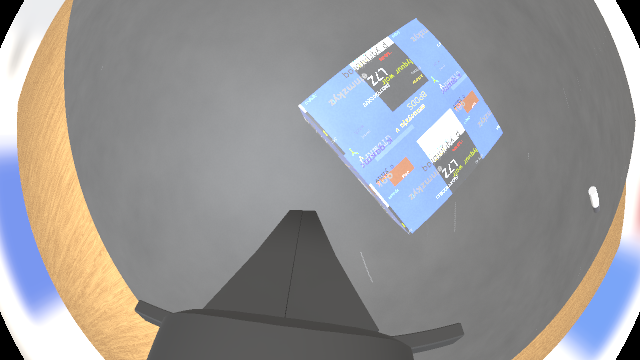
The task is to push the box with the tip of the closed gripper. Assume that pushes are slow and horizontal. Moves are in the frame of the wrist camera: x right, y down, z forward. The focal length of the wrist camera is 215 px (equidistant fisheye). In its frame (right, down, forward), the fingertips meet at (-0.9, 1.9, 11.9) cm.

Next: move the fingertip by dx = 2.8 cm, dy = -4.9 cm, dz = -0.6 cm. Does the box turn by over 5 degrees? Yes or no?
Yes
